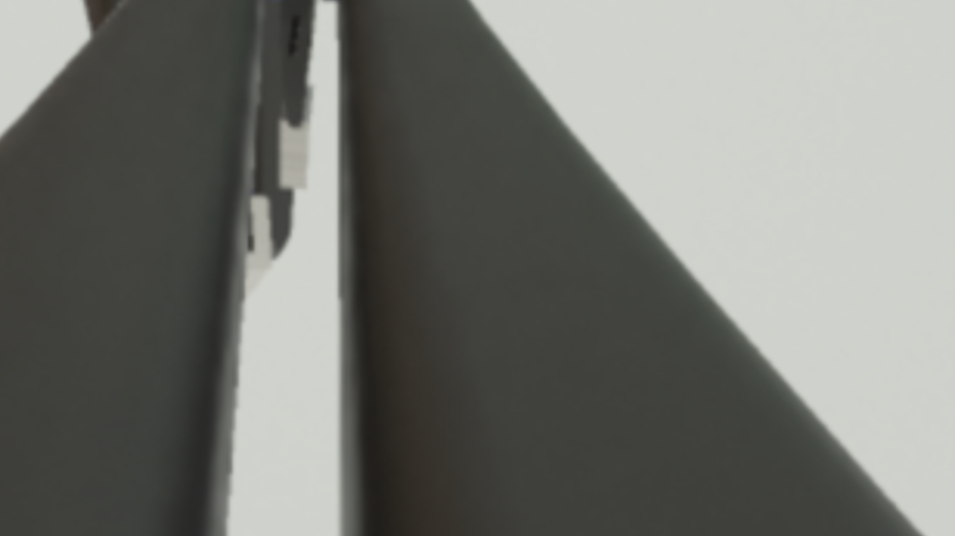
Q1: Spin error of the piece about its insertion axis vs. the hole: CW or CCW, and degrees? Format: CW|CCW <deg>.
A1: CW 11.3
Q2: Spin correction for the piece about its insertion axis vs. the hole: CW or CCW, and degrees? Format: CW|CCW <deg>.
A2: CCW 11.3
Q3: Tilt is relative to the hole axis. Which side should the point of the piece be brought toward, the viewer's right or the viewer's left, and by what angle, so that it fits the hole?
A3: The viewer's left, 14.7°
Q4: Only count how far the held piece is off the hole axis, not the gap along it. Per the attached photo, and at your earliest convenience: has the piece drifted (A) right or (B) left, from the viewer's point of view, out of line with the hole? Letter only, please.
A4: A
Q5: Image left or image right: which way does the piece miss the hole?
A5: Image right
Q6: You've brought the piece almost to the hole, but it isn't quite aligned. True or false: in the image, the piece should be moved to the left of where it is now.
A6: True
